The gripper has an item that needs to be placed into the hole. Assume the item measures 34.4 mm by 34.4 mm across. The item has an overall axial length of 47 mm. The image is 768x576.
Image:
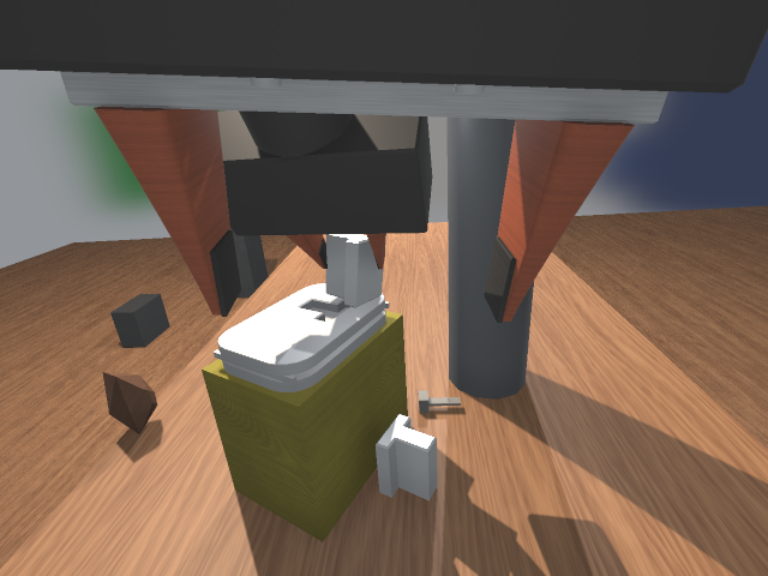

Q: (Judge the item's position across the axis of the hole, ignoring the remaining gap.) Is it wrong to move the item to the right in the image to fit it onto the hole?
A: Yes

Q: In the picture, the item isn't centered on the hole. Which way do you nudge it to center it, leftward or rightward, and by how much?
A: Leftward, 19.9 mm

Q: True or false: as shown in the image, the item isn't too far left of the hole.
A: True

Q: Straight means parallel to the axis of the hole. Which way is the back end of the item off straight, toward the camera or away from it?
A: Away from the camera, by 3.2°.

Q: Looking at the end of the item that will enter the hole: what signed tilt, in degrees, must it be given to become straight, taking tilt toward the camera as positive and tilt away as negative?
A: -3.2°

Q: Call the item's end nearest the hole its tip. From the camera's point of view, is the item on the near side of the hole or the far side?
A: The far side.

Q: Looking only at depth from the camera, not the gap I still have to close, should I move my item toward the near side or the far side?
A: Toward the near side.

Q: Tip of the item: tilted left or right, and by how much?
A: Left by 7.7°
